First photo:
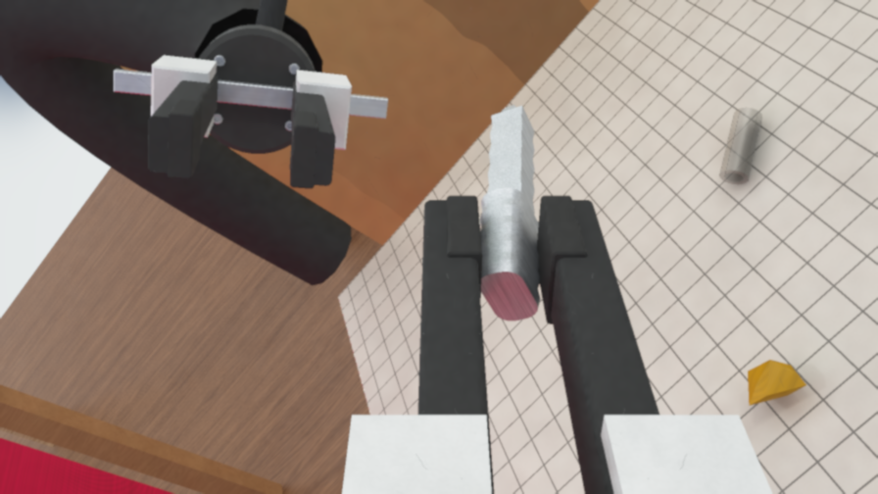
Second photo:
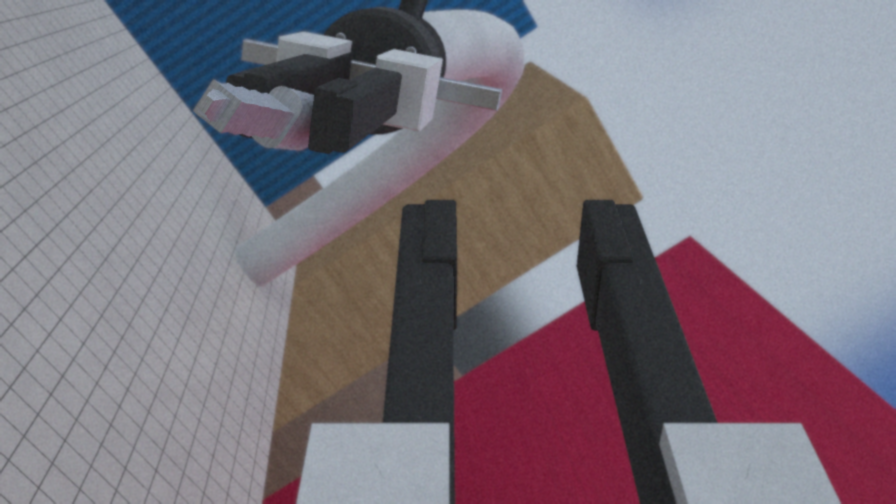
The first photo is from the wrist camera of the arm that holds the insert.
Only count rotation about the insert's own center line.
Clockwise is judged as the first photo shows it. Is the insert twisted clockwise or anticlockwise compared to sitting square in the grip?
Anticlockwise
